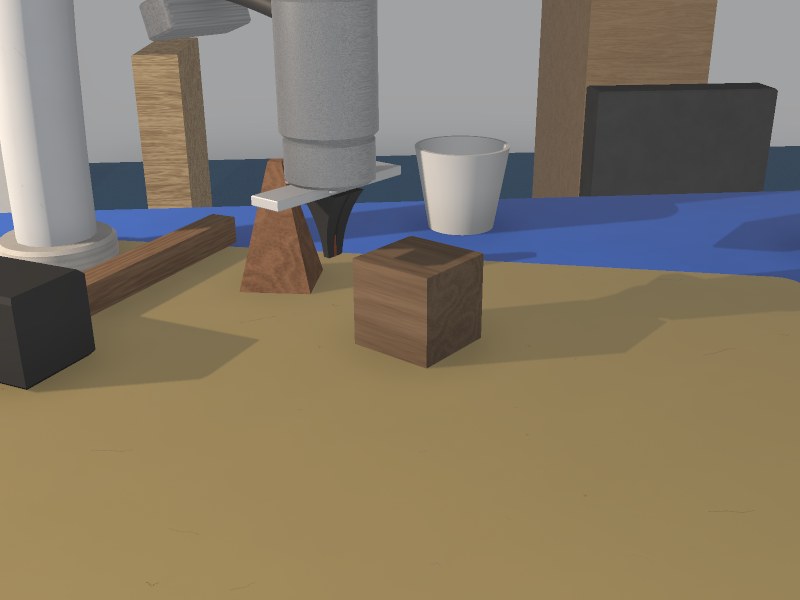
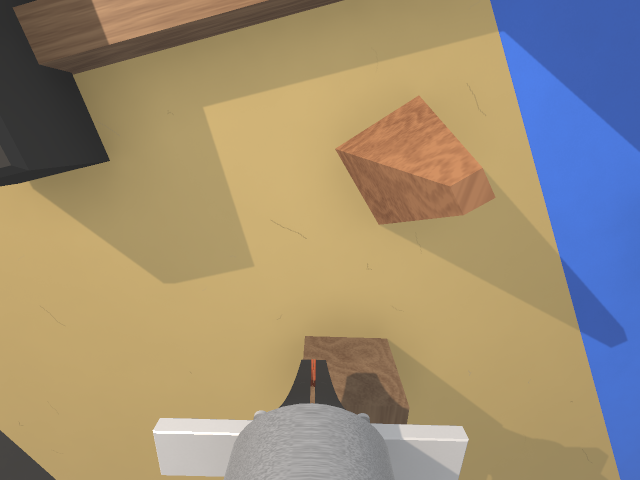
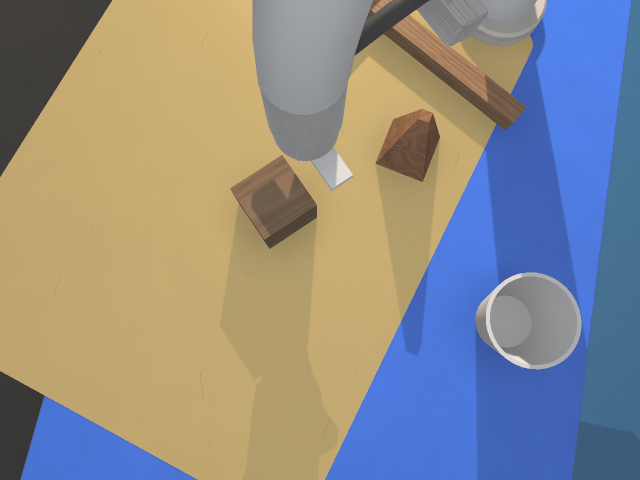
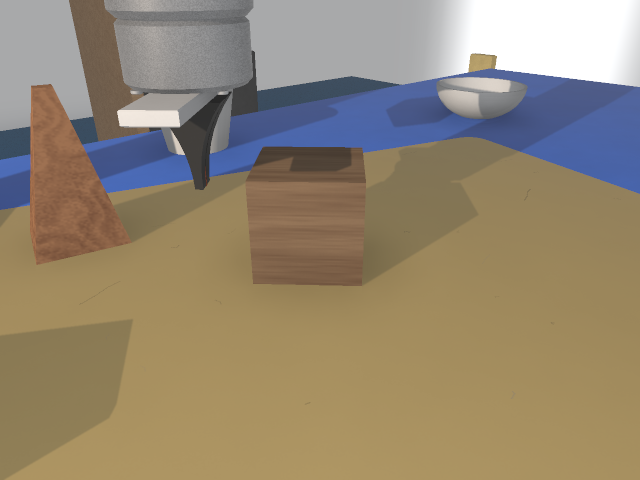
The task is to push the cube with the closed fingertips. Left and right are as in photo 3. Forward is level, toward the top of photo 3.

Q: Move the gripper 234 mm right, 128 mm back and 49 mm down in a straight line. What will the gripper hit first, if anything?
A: The cup
